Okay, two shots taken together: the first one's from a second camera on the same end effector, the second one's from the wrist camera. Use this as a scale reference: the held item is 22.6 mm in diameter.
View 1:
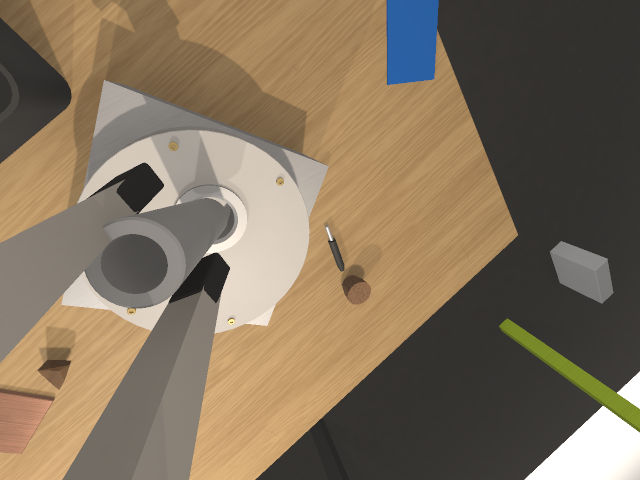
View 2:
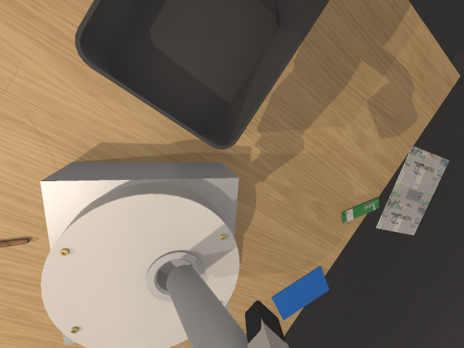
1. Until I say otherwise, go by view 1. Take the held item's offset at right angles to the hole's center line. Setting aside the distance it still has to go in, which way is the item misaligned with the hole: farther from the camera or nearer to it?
Nearer
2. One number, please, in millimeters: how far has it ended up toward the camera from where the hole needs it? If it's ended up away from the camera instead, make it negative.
+5 mm
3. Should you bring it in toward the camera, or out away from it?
Out away from it
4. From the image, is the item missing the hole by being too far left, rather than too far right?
Yes
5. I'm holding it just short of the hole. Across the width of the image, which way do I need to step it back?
To the right.
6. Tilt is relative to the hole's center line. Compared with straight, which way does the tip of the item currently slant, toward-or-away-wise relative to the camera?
Away from the camera
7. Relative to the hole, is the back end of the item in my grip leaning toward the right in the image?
No
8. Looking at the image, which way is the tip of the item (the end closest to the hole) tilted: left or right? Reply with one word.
right
